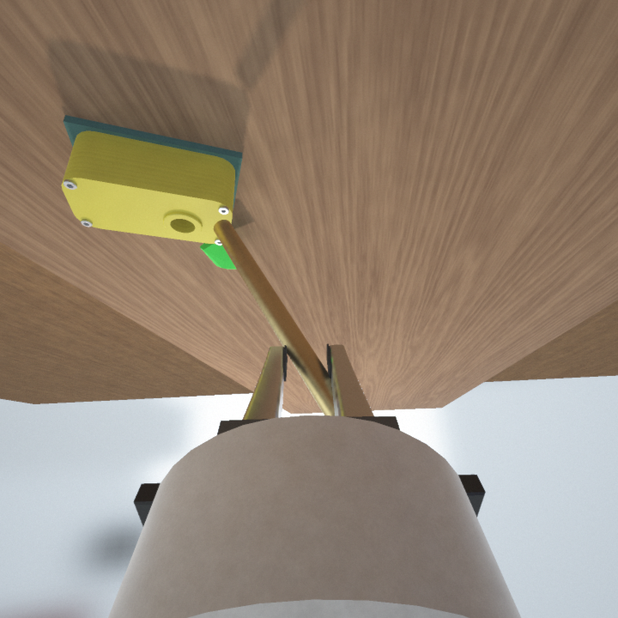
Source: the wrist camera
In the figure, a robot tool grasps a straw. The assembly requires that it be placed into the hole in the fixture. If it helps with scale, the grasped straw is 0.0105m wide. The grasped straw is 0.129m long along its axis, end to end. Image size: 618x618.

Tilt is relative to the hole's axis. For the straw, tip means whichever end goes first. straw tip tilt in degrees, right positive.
-23
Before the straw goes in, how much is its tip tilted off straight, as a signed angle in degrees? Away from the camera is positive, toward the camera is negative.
+21°
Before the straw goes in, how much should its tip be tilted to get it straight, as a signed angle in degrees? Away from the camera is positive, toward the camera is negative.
-21°
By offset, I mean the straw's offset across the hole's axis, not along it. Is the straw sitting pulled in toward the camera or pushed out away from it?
Pulled in toward the camera, 17.0 mm.
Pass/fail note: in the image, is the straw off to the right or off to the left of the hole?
Off to the right
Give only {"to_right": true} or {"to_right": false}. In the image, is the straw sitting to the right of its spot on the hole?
{"to_right": true}
